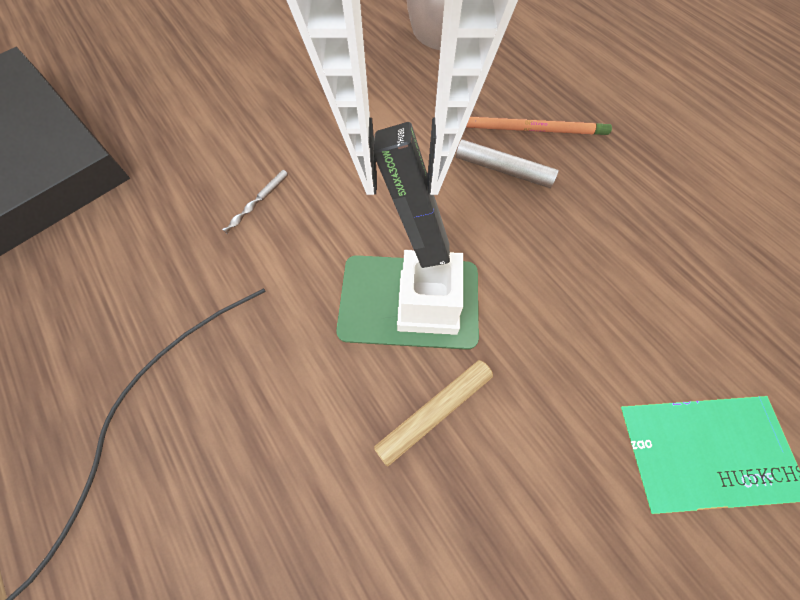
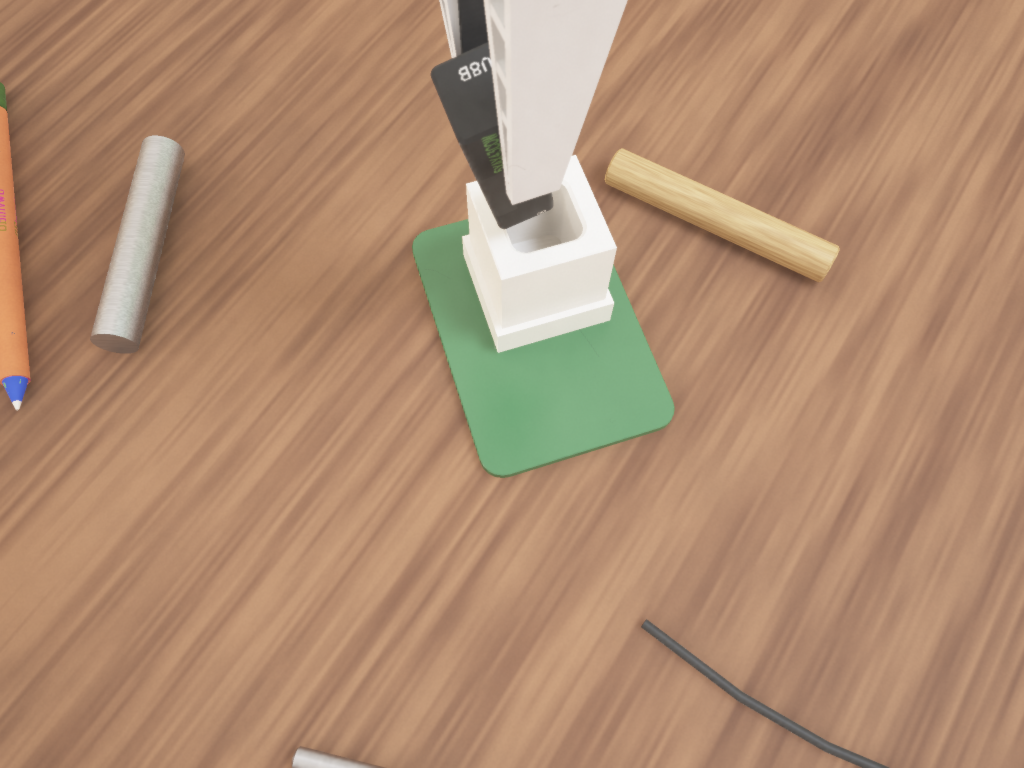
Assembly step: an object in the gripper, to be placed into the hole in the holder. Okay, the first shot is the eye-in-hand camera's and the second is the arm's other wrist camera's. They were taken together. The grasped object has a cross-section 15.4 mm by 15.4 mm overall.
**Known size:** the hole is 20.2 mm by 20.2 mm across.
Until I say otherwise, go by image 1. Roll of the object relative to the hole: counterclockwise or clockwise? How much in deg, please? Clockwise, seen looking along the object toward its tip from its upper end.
counterclockwise, 4°
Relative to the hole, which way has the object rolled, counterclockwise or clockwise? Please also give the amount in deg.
counterclockwise, 4°
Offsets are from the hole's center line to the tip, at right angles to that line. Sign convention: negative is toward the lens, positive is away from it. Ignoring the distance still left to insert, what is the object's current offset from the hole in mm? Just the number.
7
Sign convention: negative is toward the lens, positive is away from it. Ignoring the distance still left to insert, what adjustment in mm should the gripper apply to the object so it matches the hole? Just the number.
-7
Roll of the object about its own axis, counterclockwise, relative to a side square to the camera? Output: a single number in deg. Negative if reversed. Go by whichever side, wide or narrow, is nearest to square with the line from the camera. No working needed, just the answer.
-14
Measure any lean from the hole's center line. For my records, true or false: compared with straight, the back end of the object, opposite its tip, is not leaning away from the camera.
False
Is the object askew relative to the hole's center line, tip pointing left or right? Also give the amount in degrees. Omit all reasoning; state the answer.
right, 20°
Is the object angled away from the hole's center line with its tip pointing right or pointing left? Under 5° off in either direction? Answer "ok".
right
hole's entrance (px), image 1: (432, 277)
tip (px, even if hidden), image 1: (435, 255)
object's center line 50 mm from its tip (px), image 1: (406, 176)
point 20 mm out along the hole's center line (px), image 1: (435, 258)
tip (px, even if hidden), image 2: (516, 193)
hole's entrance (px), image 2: (539, 214)
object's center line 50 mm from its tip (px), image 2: (495, 126)
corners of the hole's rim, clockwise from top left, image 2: (493, 194), (562, 176), (587, 234), (516, 254)
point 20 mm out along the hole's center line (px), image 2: (542, 167)
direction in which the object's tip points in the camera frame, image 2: [0.09, 0.03, 0.99]
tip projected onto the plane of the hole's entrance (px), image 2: (516, 219)
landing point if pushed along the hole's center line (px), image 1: (433, 266)
